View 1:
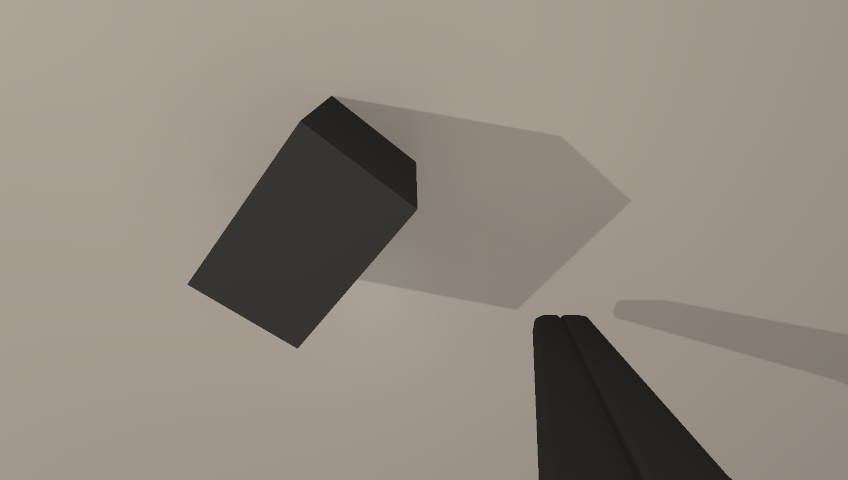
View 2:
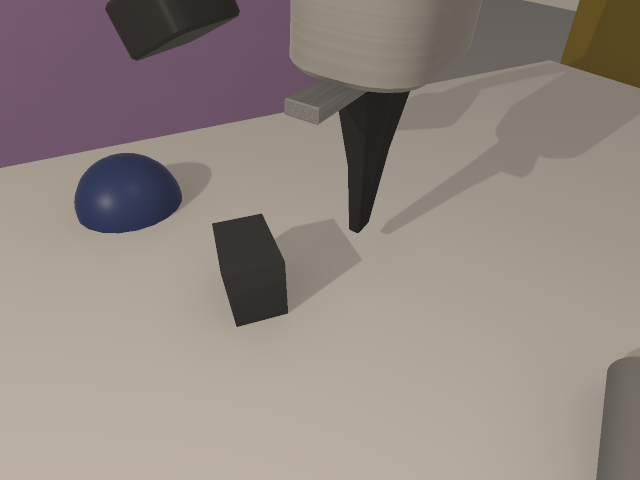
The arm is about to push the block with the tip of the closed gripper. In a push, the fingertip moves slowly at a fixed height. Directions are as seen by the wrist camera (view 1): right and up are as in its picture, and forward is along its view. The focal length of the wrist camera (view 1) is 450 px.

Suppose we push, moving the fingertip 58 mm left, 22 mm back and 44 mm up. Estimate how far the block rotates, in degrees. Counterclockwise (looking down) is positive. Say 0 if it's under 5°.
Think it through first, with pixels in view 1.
The push goes from (559, 322) to (311, 128).
In view 1, it goes mostly left.
The center of mass is at (315, 215).
The push's line passes above the center of mass.
Pushing left, above the center of mass, turns it counterclockwise.
Answer: 60
